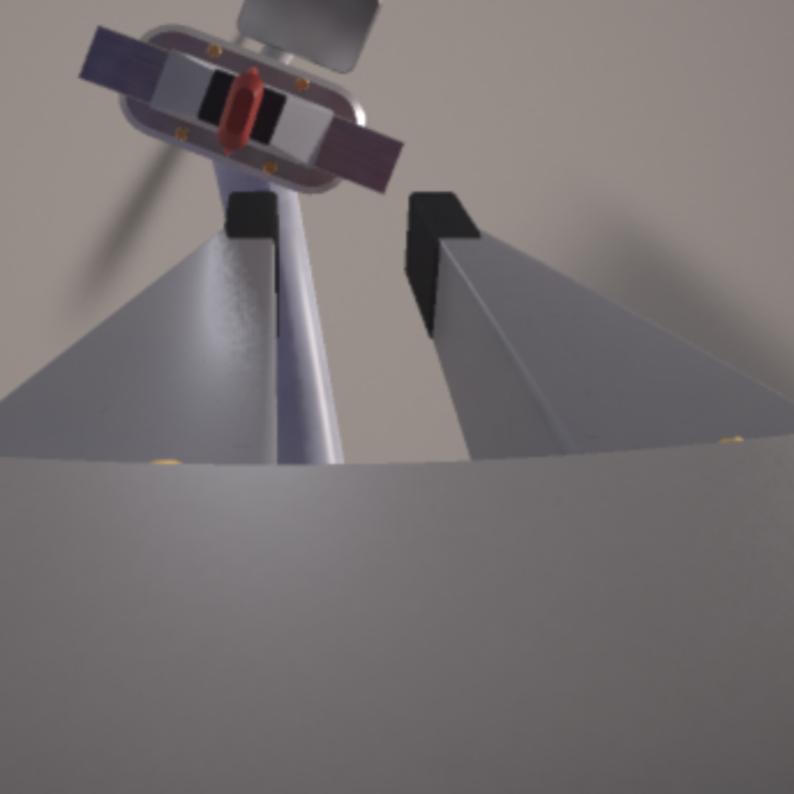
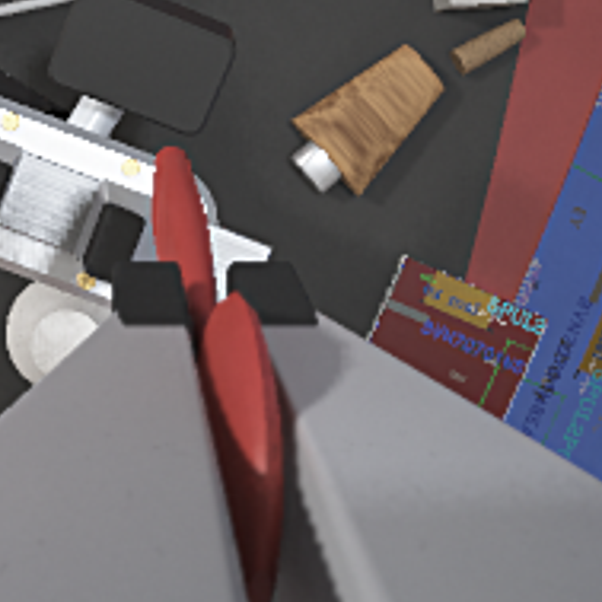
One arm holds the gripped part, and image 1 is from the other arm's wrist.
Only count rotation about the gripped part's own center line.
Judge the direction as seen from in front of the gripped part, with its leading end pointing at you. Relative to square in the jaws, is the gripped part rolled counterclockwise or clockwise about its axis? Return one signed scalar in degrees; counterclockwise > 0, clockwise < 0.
4
